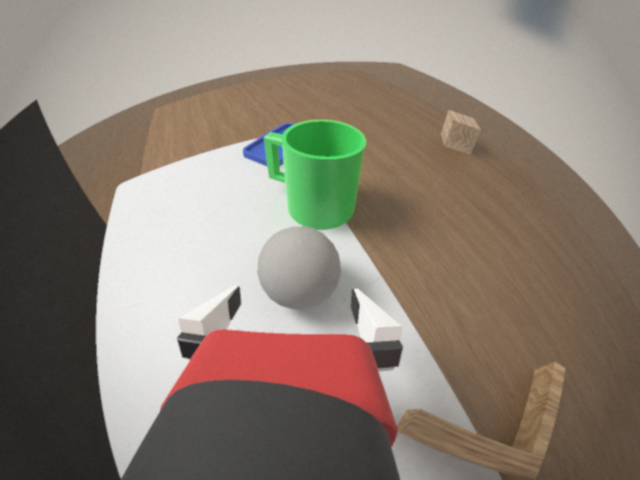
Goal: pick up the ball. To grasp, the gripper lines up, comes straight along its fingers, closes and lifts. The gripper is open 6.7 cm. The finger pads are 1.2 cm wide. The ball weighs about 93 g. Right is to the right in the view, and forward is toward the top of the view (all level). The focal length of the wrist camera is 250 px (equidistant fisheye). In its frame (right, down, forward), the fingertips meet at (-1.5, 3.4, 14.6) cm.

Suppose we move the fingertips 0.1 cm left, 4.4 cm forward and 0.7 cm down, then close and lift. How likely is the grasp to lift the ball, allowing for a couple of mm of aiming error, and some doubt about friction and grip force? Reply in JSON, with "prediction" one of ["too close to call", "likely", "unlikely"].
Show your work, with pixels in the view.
Open fingertips: (252, 244) and (344, 246)
Their height above the table: 5.9 cm
Way in: clear.
The fingers overlap it by 1.5 cm from their tips.
They meet a corner or a slope.
That's too steep for friction to hold.
Answer: {"prediction": "unlikely"}

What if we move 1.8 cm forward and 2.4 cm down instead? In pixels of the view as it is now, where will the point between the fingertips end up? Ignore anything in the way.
(298, 288)

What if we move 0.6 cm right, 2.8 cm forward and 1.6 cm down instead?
(306, 271)

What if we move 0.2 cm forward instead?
(295, 295)

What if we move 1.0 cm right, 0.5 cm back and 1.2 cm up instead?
(311, 297)

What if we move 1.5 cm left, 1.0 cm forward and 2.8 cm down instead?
(276, 299)

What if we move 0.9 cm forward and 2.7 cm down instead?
(297, 302)

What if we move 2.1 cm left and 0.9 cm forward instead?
(262, 283)
